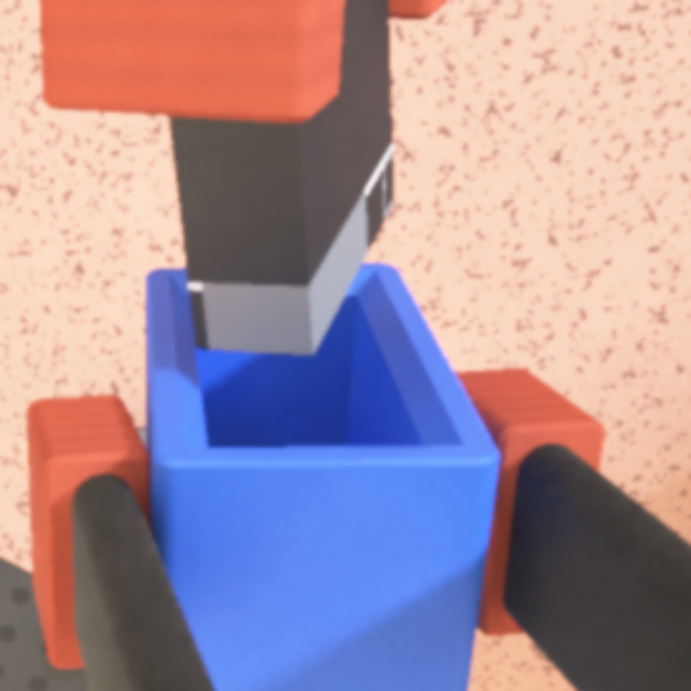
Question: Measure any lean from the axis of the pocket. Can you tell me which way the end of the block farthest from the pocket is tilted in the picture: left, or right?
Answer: Left
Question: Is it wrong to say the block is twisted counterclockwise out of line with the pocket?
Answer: Yes
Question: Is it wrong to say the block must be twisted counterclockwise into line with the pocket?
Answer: No
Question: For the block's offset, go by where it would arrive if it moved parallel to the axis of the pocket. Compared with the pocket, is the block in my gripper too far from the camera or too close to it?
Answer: It's too far from the camera.
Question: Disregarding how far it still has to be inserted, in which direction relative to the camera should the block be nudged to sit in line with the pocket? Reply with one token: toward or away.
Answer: toward
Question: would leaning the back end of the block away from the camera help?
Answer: yes
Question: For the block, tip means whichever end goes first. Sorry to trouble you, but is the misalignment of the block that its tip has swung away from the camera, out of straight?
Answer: Yes
